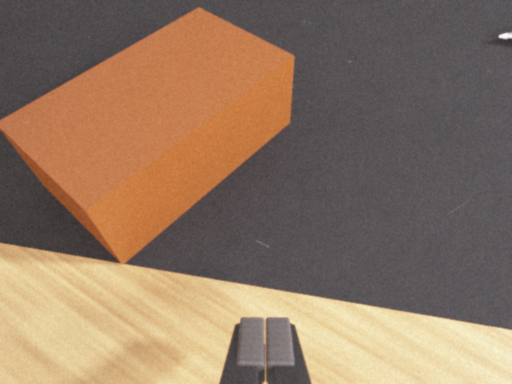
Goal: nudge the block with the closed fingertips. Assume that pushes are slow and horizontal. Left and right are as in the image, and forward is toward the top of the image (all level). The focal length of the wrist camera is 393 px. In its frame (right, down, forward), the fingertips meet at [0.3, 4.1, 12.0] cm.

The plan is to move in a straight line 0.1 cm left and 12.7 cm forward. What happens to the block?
It slides, and turns counterclockwise by about 20° (seen from above).

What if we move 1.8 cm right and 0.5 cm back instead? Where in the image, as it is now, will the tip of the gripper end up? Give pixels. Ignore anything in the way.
[324, 341]
